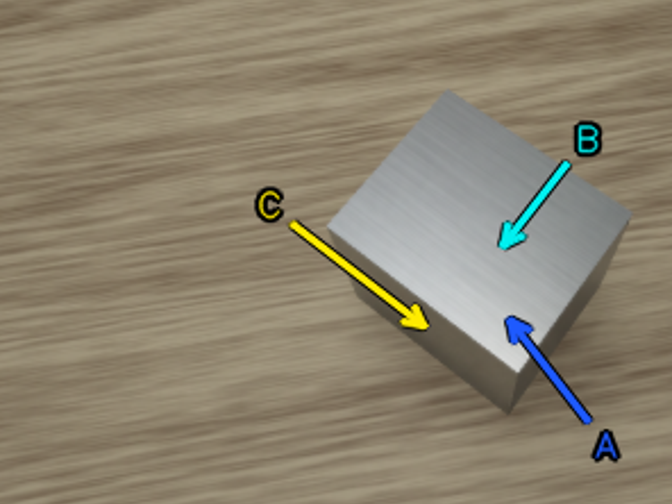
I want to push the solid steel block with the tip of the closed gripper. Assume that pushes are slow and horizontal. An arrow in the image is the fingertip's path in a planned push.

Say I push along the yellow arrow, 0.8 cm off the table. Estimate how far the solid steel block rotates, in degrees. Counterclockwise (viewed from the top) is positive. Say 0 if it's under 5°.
34
